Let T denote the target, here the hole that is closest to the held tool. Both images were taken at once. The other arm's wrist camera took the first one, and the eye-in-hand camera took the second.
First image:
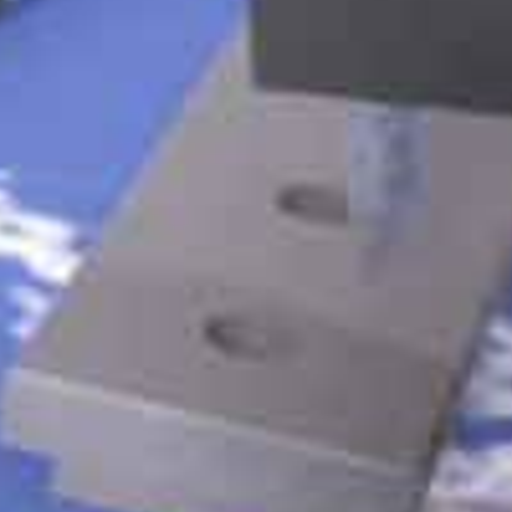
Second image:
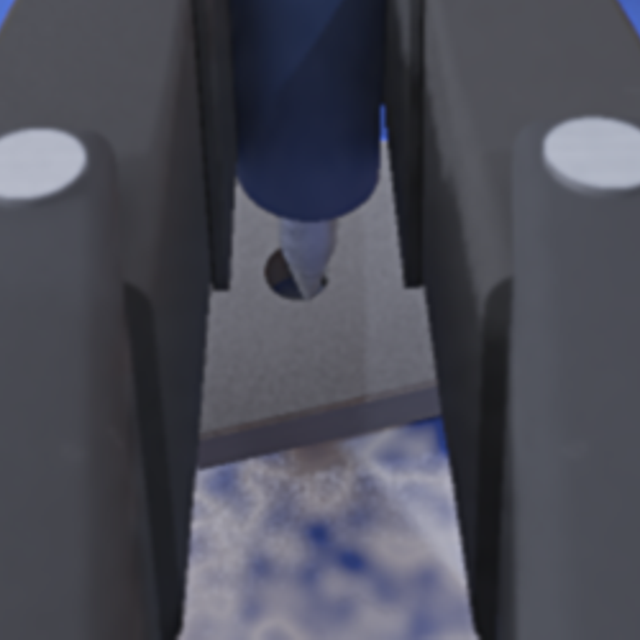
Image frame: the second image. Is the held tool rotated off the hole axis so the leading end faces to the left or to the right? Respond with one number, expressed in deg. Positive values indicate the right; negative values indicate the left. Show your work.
Leading end at (308, 297)
20 mm back along its center line: (308, 114)
If it were straight, that would be at (304, 133)
The difference has a component of 4.5 px to the right
At about 13.86 px/mm, that's 4.5 / 13.86 = 0.3 mm
Its top leans asin(0.3 / 20) = 1° that way, so its leading end points to the left
So: -1
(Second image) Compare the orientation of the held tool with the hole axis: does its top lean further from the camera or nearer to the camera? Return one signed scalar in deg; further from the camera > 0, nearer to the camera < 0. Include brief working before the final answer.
If it were straight, the held tool would be seen about 34° from end-on
It's seen about 39° from end-on
Its top leans 39 - 34 = 5° further from the camera, so its leading end points nearer to the camera
So: 5
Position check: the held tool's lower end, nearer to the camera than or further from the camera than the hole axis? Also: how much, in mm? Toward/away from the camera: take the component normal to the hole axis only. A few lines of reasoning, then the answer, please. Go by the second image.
The second image: leading end at (308, 297), hole at (297, 271)
The first image: leading end at (370, 280), hole at (250, 336)
Let g be the gap along the axis, d the offset away from the second image's camera, and s the offset to the right in the second image
s ≈ 0.9 mm
In the second image it looks -2.0 mm out along the axis: 0.57 g + 0.82 d - 0.01 s = -2.0
In the first image it looks 4.6 mm out along the axis: 0.89 g + 0.17 d + 0.43 s = 4.6
Solving: g = 6.0 mm, d = -6.6 mm
So: Nearer, 6.6 mm
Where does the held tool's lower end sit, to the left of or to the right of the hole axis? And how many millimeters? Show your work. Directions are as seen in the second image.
Leading end at (308, 297), hole at (297, 271)
Gap along the axis ≈ 6.0 mm
Pushed straight in, it lands at (309, 339)
Its miss has a component of 10.1 px to the right
Scale that way ≈ 11.64 px/mm
Offset = 10.1 / 11.64 = 0.9 mm
So: Right, 0.9 mm
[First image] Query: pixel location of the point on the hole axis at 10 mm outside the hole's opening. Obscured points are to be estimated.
(277, 192)
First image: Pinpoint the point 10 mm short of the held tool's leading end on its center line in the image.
(387, 126)
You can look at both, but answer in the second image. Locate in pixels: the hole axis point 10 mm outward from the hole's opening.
(295, 199)
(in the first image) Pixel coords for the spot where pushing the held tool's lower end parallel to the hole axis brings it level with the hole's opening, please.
(353, 366)
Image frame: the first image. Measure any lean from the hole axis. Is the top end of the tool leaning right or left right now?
Left
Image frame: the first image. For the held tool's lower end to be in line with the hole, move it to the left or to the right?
Left
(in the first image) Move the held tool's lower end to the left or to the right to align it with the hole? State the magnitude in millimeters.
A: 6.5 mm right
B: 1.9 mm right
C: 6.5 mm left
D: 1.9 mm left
C
